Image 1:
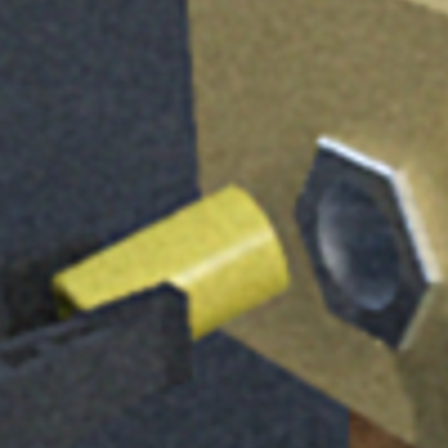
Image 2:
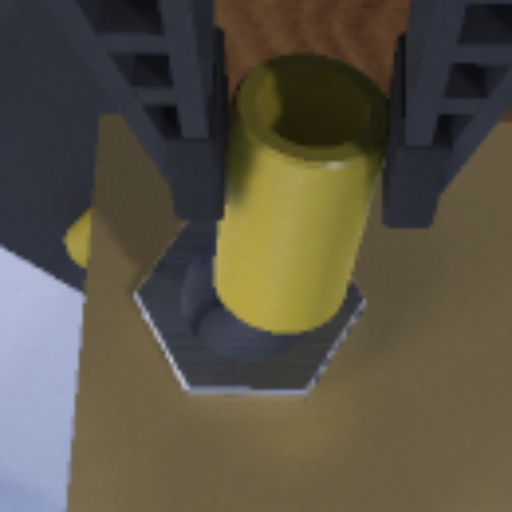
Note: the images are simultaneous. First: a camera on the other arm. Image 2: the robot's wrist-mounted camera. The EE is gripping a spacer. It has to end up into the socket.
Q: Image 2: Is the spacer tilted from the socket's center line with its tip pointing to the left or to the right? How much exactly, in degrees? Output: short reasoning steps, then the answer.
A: Tip at [280, 278]
20 mm back along its center line: [301, 169]
If it were straight, that would be at [280, 201]
The difference has a component of 23.0 px to the right
At about 8.85 px/mm, that's 23.0 / 8.85 = 2.6 mm
Its back end leans asin(2.6 / 20) = 7° that way, so its tip points to the left
=> 7 degrees left
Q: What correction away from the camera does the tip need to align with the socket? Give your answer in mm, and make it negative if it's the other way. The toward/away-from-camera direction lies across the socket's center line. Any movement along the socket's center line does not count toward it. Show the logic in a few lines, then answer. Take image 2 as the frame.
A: Image 2: tip at [280, 278], socket at [249, 295]
Image 1: tip at [255, 239], socket at [357, 245]
Let g be the gap along the axis, d the offset away from image 2's camera, and s the offset to the right in image 2
s ≈ 4.2 mm
In image 2 it looks 2.0 mm out along the axis: 0.41 g + 0.91 d - 0.03 s = 2.0
In image 1 it looks 13.6 mm out along the axis: 0.84 g + 0.25 d + 0.49 s = 13.6
Solving: g = 15.1 mm, d = -4.5 mm
=> 4.5
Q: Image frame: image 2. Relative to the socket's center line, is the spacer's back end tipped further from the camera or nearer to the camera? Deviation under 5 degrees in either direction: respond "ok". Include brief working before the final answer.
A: If it were straight, the spacer would be seen about 25° from end-on
It's seen about 39° from end-on
Its back end leans 39 - 25 = 14° further from the camera, so its tip points nearer to the camera
=> further
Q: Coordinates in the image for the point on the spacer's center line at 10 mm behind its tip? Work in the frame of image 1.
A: [197, 270]
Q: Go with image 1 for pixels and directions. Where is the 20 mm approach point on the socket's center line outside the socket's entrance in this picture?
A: [247, 285]
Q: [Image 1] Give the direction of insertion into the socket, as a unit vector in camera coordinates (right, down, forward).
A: [0.79, -0.31, 0.54]
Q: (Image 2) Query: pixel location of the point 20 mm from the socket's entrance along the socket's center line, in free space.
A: [245, 230]
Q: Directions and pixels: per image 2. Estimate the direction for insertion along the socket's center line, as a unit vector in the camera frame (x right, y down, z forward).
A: [0.01, 0.30, 0.95]
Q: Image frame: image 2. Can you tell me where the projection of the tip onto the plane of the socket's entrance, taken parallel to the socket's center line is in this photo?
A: [280, 324]
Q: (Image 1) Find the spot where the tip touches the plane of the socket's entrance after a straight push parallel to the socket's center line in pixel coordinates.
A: [338, 210]
